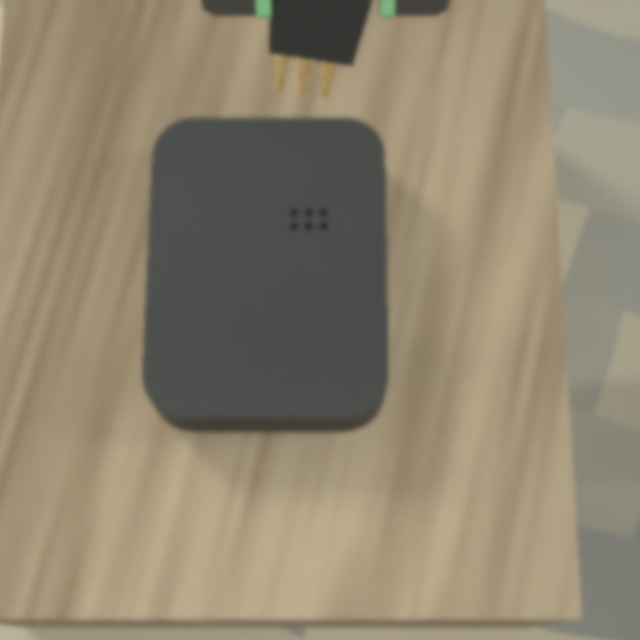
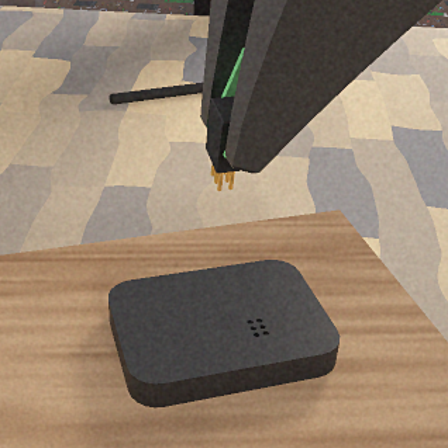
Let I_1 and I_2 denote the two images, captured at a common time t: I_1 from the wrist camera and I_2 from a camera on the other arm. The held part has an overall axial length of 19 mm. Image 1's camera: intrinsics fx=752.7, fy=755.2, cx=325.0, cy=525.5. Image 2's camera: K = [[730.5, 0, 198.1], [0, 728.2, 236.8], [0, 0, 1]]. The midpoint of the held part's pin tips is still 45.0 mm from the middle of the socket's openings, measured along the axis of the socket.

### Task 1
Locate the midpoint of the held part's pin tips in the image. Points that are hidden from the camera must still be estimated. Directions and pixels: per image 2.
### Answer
[221, 181]
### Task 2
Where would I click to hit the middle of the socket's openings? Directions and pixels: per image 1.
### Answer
[308, 218]
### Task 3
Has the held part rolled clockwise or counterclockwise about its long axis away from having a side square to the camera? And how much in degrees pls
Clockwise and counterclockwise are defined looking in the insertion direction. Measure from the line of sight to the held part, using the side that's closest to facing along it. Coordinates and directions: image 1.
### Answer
counterclockwise, 11°
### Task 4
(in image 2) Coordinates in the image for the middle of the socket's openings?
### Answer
[258, 327]
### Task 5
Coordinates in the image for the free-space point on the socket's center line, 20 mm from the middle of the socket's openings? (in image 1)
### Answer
[305, 139]
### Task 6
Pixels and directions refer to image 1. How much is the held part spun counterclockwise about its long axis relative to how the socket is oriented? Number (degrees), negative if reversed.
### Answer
0
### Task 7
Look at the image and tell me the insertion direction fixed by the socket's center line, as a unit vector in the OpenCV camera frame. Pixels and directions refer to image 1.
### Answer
[0.00, 0.18, 0.98]
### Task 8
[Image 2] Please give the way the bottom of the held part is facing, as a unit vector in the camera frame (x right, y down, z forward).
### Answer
[-0.08, 0.70, 0.71]
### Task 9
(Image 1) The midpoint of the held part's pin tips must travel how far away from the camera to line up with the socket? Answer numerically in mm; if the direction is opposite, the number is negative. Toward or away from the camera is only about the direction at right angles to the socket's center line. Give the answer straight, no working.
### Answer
12.0
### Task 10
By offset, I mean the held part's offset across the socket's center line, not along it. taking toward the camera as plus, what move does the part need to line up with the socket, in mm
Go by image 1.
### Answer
-12.0 mm
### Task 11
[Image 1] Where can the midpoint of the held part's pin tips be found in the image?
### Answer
[301, 80]
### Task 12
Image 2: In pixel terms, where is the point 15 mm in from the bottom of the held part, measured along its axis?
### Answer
[228, 126]
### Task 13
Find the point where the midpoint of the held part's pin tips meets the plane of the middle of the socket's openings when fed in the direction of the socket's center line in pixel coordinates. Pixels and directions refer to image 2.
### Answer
[213, 335]
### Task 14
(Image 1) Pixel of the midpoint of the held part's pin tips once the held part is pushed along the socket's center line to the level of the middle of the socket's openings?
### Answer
[309, 283]
